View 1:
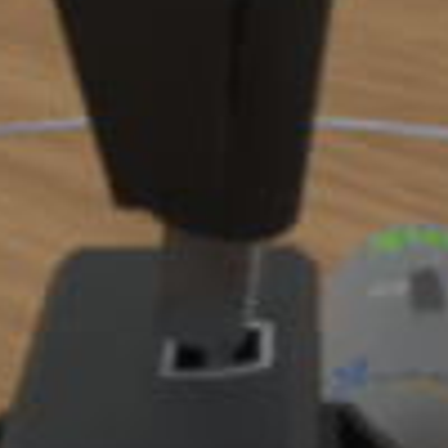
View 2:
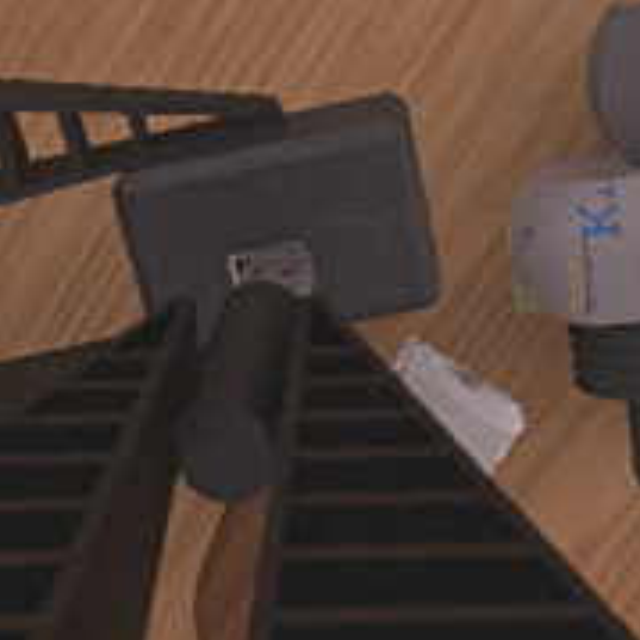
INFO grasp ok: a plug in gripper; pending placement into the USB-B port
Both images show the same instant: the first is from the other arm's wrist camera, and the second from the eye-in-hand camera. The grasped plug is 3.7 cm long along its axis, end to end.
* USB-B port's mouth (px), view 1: [218, 346]
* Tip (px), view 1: [206, 321]
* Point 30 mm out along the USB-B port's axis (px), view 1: [198, 4]
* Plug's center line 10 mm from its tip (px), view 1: [217, 226]
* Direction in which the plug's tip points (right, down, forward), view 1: [-0.14, 0.75, 0.65]
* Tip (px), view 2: [283, 274]
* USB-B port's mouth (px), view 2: [272, 281]
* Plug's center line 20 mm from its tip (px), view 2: [253, 363]
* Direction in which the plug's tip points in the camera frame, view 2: [0.11, -0.51, 0.85]
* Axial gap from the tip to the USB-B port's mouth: 1.5 mm
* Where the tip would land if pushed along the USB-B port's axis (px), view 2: [283, 270]
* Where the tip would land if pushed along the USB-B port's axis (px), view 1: [206, 336]
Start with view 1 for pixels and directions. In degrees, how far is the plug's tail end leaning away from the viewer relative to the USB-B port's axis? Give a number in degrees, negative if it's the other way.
-9
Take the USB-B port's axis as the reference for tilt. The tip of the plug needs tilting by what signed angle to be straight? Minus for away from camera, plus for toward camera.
+9°
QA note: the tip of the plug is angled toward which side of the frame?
Left
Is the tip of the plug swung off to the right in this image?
No.
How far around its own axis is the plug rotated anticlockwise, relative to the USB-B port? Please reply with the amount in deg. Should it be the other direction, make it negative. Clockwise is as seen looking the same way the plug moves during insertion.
-10
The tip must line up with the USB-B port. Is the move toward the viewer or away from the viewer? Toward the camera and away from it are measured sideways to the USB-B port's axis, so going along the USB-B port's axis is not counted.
Toward
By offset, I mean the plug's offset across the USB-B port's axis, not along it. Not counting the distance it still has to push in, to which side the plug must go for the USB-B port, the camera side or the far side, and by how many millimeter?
To the camera side, 1.9 mm.
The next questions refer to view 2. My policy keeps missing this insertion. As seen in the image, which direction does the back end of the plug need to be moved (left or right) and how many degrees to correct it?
Right, 4 degrees
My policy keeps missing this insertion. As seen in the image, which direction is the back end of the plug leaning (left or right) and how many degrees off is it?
Left, 4 degrees
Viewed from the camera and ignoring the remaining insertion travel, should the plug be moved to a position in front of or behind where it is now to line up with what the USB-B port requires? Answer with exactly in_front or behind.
behind
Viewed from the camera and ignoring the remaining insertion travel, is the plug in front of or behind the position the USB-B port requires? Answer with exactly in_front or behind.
in_front
